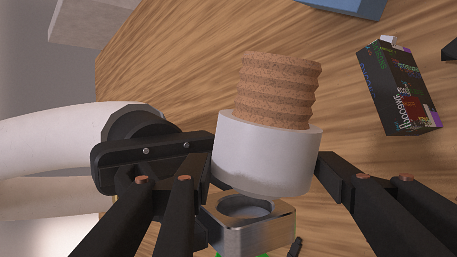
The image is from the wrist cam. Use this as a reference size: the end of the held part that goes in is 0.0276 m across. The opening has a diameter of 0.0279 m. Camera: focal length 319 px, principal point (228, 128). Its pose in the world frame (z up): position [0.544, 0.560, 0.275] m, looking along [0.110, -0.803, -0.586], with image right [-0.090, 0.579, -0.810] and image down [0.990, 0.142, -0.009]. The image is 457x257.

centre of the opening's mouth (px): (244, 204)
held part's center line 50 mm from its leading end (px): (276, 86)
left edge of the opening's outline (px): (217, 204)
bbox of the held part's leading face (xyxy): [230, 178, 283, 199]
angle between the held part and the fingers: 90 degrees
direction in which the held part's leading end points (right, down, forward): [-0.17, 0.97, 0.19]
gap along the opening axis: 9.5 mm
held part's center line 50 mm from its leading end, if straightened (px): (257, 84)
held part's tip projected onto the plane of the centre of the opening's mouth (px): (256, 206)
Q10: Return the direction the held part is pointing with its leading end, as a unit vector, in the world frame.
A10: [0.99, -0.11, 0.02]
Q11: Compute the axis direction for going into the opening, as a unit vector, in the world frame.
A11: [0.99, 0.00, -0.13]
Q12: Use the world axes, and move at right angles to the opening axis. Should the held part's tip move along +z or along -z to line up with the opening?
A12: +z
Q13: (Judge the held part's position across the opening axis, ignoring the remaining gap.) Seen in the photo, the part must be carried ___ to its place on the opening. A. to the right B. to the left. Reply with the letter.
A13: B
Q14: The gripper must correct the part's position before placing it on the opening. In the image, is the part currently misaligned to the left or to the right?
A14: To the right
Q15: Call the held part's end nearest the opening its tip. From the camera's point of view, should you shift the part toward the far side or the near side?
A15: The far side
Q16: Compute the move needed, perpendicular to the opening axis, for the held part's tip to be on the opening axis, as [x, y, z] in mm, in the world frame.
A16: [0.4, -5.2, 3.4]
